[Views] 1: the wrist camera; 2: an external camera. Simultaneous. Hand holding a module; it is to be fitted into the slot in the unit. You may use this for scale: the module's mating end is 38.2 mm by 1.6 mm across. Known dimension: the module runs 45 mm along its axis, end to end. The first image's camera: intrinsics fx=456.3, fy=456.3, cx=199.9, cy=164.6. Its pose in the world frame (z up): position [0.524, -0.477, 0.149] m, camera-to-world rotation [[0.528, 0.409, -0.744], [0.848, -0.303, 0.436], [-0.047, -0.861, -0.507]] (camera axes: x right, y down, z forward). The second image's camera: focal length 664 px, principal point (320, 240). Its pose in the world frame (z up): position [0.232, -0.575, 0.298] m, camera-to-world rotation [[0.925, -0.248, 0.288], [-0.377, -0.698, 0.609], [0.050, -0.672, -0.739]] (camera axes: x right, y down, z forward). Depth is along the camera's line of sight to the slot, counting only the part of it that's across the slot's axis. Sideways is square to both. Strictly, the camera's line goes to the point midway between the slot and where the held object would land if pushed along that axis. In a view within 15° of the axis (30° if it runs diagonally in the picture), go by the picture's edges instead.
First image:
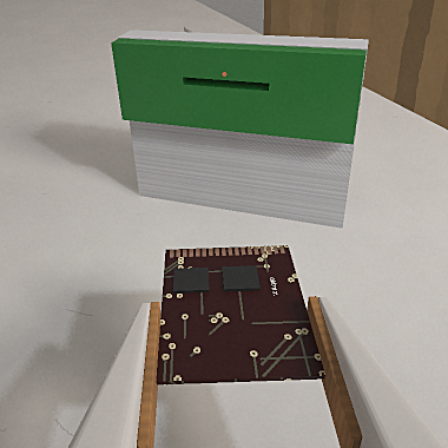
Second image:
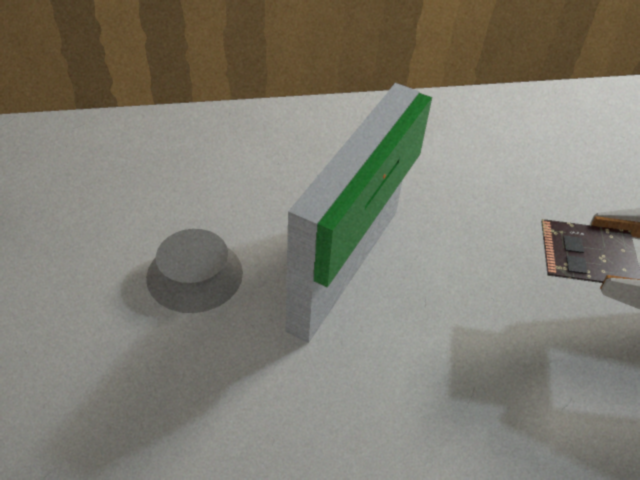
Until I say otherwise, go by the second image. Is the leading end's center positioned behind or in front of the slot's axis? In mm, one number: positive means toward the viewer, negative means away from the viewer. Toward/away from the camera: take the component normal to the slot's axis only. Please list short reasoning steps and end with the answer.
The second image: leading end at (544, 246), slot at (382, 183)
The first image: leading end at (226, 248), slot at (224, 83)
Let g be the gap along the axis, d the offset away from the second image's camera, and s the offset downward in the second image
s ≈ -0.5 mm
In the second image it looks 87.5 mm out along the axis: 0.97 g + 0.24 d = 87.5
In the first image it looks 32.7 mm across the axis (right is positive): 0.99 d - 0.11 s = 32.7
Solving: g = 82.0 mm, d = 33.0 mm
So: -33.0
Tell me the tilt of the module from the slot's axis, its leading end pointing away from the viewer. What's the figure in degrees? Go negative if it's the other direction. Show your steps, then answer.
If it were straight, the module would be seen about 91° from end-on
It's seen about 104° from end-on
Its rear end leans 104 - 91 = 13° away from the viewer, so its leading end points toward the viewer
So: -13
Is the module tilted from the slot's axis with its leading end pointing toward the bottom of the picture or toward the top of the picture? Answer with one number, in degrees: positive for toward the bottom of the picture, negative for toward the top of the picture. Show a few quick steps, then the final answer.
Leading end at (544, 246)
30 mm back along its center line: (604, 254)
If it were straight, that would be at (603, 269)
The difference has a component of 15.0 px toward the top of the picture
At about 2.03 px/mm, that's 15.0 / 2.03 = 7.4 mm
Its rear end leans asin(7.4 / 30) = 14° that way, so its leading end points toward the bottom of the picture
So: 14
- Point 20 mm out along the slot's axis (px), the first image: (211, 100)
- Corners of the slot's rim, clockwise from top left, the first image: (182, 77), (269, 83), (268, 91), (183, 84)
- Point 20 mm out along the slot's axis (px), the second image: (420, 198)
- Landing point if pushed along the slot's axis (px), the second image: (396, 187)
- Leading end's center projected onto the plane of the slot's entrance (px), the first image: (276, 133)
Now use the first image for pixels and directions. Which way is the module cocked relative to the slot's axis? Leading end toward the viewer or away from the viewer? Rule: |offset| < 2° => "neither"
Away
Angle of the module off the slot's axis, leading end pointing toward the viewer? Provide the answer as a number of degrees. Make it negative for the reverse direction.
-10
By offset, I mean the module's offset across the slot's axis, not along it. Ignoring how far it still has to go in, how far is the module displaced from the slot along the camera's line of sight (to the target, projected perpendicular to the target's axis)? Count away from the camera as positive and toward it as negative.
+8.6 mm
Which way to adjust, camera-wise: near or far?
Near.
